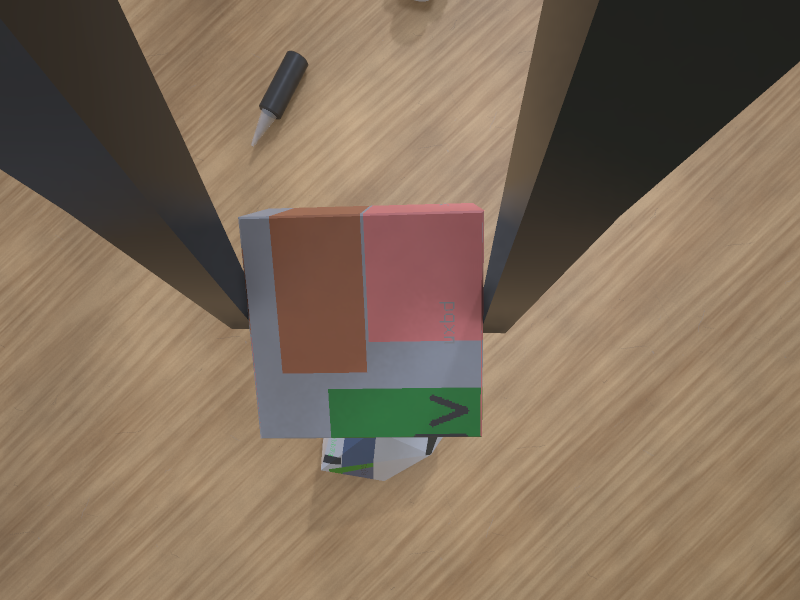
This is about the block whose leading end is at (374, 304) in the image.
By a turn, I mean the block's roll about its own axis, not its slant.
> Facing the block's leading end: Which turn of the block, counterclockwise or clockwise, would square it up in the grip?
Counterclockwise
